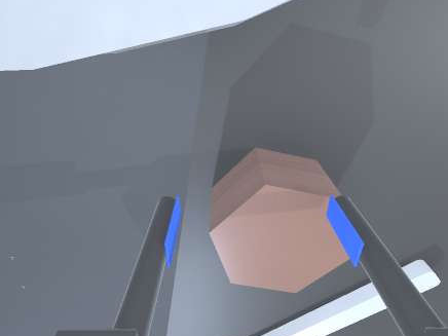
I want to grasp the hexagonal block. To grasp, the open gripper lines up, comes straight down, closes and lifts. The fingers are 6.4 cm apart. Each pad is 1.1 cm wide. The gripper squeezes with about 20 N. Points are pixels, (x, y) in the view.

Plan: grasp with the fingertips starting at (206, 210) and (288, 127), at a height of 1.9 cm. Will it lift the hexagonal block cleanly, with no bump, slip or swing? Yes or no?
No
